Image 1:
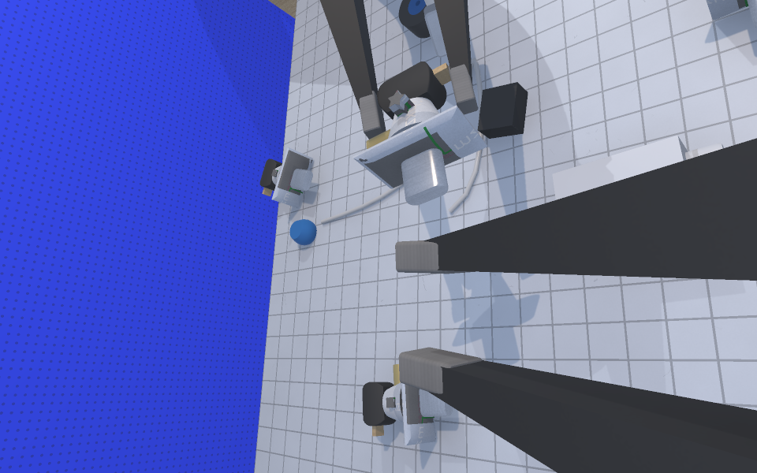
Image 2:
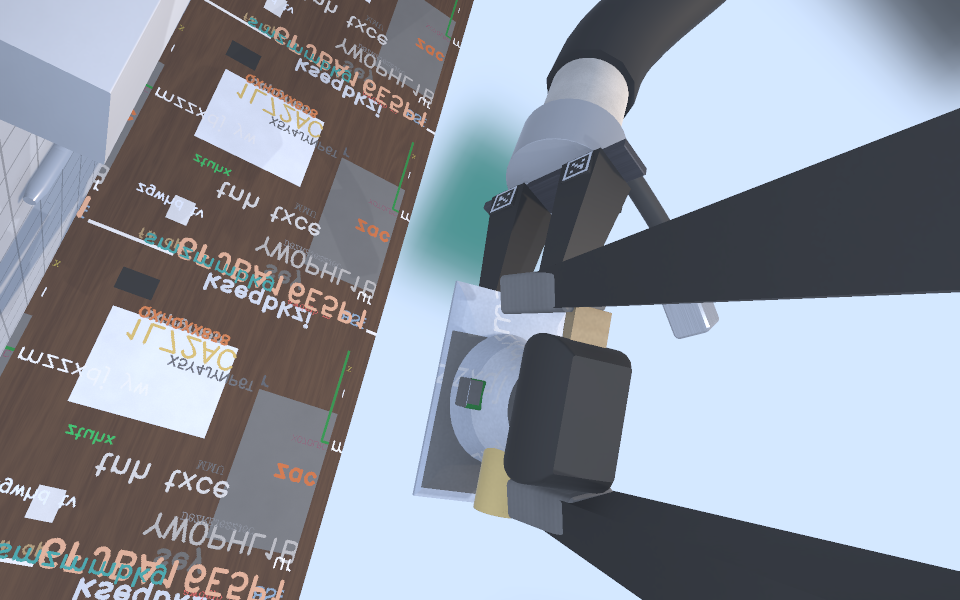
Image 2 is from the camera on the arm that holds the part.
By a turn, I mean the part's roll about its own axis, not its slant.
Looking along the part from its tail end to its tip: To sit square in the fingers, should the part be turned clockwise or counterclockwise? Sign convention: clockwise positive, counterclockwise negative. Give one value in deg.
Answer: -14

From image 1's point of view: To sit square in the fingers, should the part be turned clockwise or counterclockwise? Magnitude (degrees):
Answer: Clockwise, 14 degrees

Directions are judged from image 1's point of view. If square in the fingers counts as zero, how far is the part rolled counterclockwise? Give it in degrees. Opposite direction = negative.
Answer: 14

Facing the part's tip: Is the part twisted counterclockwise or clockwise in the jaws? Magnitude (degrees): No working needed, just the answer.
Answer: Counterclockwise, 14 degrees
